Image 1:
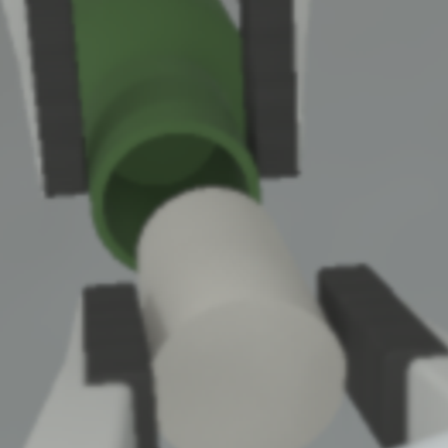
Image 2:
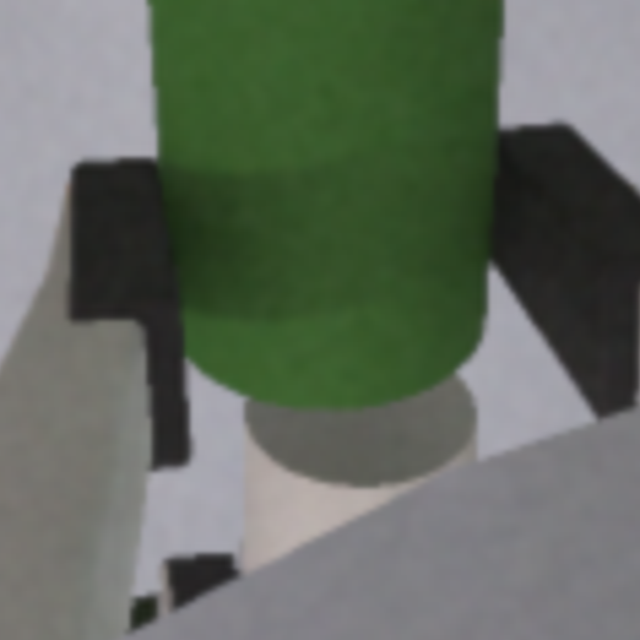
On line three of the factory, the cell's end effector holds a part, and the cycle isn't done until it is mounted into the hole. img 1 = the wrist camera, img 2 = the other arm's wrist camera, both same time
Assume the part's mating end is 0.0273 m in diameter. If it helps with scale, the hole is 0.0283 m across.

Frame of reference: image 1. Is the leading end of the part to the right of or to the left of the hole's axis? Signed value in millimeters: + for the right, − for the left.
3.3
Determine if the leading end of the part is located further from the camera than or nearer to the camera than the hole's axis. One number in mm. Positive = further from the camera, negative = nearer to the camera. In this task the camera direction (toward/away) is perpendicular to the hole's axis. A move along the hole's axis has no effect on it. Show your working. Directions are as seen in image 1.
Image 1: tip at (209, 255), hole at (176, 203)
Image 2: tip at (359, 409), hole at (326, 310)
Let g be the gap along the axis, d the offset away from image 1's camera, and s the offset to the right in image 1
s ≈ 3.3 mm
In image 1 it looks 10.4 mm out along the axis: 0.41 g + 0.91 d - 0.02 s = 10.4
In image 2 it looks 11.0 mm out along the axis: 0.81 g - 0.58 d + 0.04 s = 11.0
Solving: g = 16.4 mm, d = 4.1 mm
=> 4.1
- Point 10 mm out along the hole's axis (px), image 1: (181, 225)
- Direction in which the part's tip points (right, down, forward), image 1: [-0.09, -0.49, 0.87]
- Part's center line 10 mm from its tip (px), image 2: (359, 478)
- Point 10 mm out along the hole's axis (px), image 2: (327, 386)
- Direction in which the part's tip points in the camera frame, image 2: [-0.05, -0.84, -0.54]
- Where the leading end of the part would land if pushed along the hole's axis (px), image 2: (360, 288)
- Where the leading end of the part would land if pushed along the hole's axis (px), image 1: (198, 217)
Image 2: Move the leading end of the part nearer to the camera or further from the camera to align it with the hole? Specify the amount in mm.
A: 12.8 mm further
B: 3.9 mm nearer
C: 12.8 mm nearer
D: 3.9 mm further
B
